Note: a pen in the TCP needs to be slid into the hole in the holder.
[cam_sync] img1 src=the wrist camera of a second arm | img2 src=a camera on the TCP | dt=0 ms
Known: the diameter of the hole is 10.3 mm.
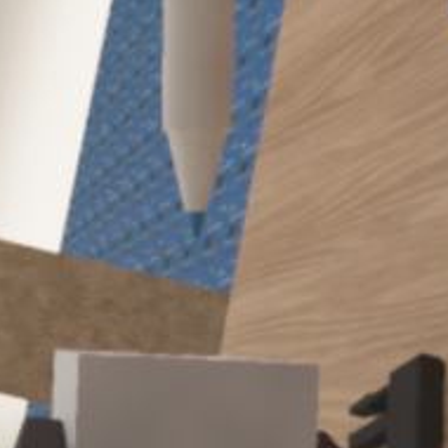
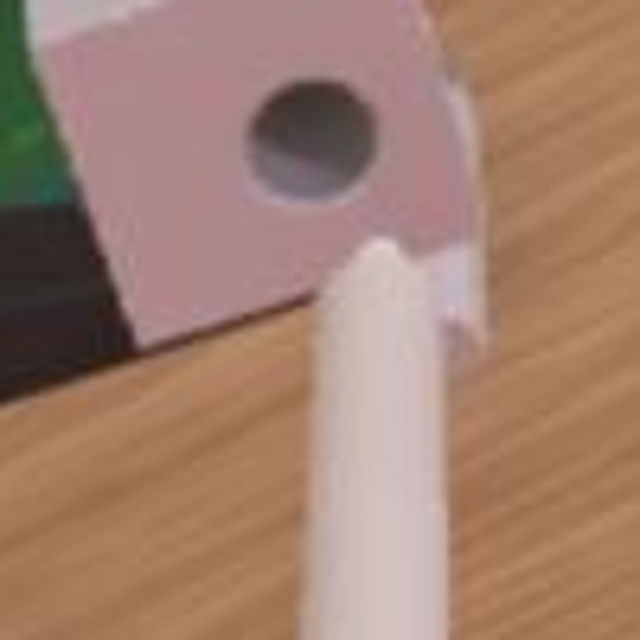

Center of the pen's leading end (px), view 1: (195, 237)
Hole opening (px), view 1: (182, 355)
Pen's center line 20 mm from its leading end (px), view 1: (197, 85)
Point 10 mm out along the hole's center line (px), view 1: (185, 278)
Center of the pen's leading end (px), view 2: (380, 233)
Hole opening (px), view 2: (312, 145)
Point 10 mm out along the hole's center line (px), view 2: (322, 197)
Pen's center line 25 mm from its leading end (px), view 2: (378, 380)
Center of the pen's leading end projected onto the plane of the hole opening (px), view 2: (361, 149)
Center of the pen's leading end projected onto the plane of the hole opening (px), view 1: (190, 355)
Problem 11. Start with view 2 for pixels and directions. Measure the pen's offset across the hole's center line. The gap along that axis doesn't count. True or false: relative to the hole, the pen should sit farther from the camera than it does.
False
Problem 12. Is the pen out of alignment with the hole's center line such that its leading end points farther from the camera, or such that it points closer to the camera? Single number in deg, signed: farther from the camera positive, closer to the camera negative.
2
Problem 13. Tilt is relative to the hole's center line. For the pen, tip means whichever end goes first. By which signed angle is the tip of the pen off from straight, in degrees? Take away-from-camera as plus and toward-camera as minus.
+2°
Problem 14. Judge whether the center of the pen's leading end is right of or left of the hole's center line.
Right
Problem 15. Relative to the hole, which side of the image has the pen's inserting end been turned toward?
Right
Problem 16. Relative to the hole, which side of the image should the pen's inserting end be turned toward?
Left
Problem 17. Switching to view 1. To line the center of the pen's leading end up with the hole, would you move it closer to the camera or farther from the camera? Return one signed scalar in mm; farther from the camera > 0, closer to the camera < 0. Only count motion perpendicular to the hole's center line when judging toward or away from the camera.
-3.8
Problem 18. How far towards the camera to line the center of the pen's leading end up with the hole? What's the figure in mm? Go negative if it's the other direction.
3.8
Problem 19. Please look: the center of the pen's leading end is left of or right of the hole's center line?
Right
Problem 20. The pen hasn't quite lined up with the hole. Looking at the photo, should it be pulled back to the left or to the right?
It should be pulled back to the left.
